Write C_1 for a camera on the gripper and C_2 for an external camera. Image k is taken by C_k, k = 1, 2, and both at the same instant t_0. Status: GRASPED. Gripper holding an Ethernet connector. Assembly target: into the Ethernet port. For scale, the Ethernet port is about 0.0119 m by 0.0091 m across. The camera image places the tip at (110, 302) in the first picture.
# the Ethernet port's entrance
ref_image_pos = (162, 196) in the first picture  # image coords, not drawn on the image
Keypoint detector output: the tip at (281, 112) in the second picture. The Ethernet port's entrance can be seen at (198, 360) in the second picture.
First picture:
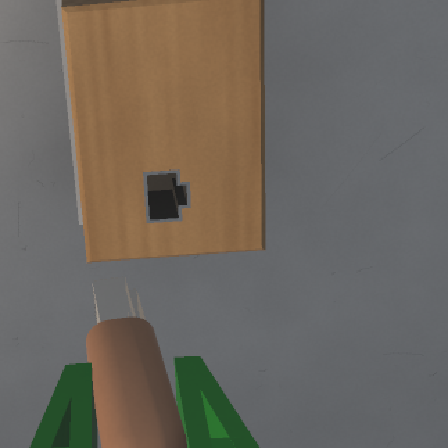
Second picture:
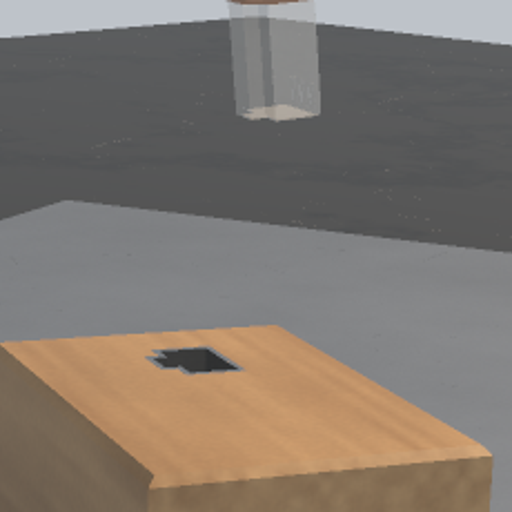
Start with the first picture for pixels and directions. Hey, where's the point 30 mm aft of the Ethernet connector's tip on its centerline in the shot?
(134, 405)
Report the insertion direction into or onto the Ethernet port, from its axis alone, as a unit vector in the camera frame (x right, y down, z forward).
[0.02, -0.37, 0.93]
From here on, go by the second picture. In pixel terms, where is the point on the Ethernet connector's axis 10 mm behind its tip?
(276, 36)
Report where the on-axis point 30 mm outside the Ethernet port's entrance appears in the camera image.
(202, 134)
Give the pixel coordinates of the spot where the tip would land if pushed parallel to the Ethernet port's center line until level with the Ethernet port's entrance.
(273, 342)
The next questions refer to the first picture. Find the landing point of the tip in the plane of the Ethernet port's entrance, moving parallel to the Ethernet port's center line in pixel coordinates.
(106, 225)
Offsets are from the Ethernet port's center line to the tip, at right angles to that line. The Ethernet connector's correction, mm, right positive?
14.1 mm
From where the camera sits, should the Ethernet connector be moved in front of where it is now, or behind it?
in front
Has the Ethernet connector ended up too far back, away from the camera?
Yes
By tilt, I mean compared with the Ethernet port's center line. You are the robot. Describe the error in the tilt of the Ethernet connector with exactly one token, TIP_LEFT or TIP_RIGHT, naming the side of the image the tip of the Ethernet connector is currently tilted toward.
TIP_LEFT
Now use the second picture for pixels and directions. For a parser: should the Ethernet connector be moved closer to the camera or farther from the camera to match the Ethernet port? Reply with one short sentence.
It should be moved closer to the camera.
